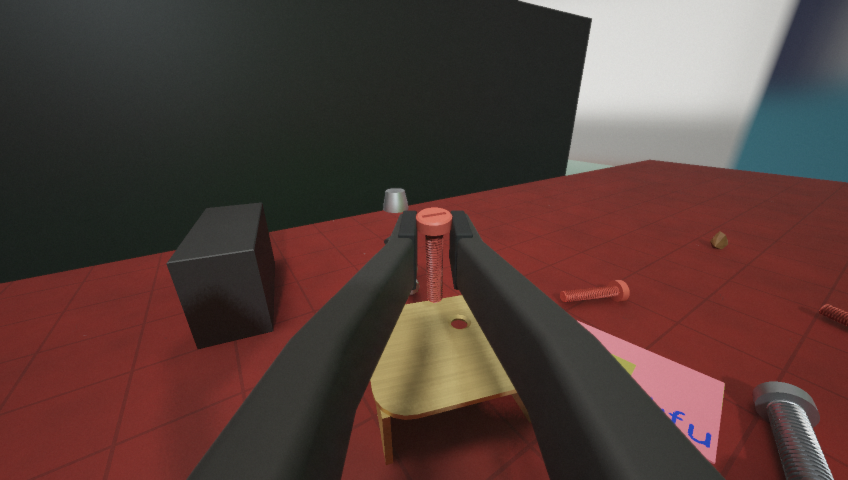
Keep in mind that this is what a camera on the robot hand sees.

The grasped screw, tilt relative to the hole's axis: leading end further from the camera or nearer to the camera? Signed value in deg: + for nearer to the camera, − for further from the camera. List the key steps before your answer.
Leading end at (434, 297)
30 mm back along its center line: (434, 247)
If it were straight, that would be at (435, 242)
The difference has a component of 4.4 px nearer to the camera
At about 0.9 px/mm, that's 4.4 / 0.9 = 4.9 mm
Its tail end leans asin(4.9 / 30) = 9° that way, so its leading end points further from the camera
So: -9

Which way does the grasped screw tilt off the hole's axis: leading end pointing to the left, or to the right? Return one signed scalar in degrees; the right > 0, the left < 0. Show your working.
Leading end at (434, 297)
30 mm back along its center line: (434, 247)
If it were straight, that would be at (435, 242)
The difference has a component of 0.5 px to the left
At about 2.21 px/mm, that's 0.5 / 2.21 = 0.2 mm
Its tail end leans asin(0.2 / 30) = 0° that way
So: 0

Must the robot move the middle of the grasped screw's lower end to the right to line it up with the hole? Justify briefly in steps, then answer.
Leading end at (434, 297), hole at (459, 321)
Gap along the axis ≈ 14.1 mm
Pushed straight in, it lands at (434, 321)
Its miss has a component of 24.6 px to the left
Scale that way ≈ 1.95 px/mm
Offset = 24.6 / 1.95 = 12.6 mm
So: yes

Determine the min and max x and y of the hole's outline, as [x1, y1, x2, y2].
[450, 316, 467, 327]

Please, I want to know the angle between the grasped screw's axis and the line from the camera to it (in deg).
47°

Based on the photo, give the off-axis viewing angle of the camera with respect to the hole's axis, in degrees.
53°

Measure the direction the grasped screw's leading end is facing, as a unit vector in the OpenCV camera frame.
[0.03, 0.84, 0.54]
